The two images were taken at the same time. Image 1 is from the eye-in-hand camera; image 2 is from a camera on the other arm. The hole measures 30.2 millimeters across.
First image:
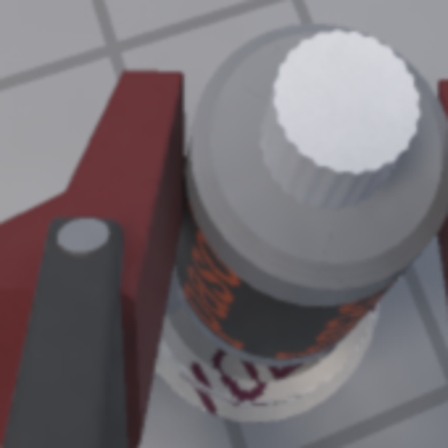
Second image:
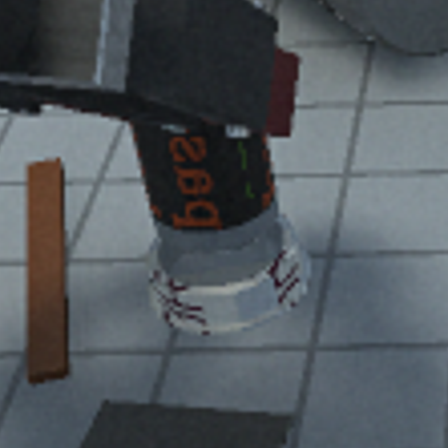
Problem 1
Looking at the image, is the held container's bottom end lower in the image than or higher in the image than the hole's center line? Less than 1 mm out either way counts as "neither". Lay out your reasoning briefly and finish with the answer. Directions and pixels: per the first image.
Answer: Leading end at (271, 256), hole at (261, 265)
Gap along the axis ≈ 7.0 mm
Pushed straight in, it lands at (266, 265)
Its miss has a component of 0.8 px up in the image
Scale that way ≈ 7.31 px/mm
Offset = 0.8 / 7.31 = 0.1 mm
Answer: neither
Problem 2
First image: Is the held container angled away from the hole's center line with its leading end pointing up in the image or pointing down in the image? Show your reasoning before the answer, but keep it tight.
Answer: Leading end at (271, 256)
50 mm back along its center line: (329, 136)
If it were straight, that would be at (326, 171)
The difference has a component of 35.5 px up in the image
At about 9.83 px/mm, that's 35.5 / 9.83 = 3.6 mm
Its rear end leans asin(3.6 / 50) = 4° that way, so its leading end points down in the image
Answer: down
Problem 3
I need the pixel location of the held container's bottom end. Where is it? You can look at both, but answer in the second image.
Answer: (218, 222)
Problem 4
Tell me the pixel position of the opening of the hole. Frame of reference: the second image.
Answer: (221, 245)
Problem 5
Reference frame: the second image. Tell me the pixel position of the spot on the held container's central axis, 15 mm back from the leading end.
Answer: (207, 168)
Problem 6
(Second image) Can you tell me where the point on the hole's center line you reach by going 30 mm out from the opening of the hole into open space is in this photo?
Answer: (193, 140)
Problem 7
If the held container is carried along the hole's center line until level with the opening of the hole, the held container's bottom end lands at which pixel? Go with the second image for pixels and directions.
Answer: (224, 246)
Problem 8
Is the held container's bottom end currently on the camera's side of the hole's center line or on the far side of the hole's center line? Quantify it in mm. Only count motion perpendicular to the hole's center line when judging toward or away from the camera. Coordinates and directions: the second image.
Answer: 0.4 mm to the camera's side
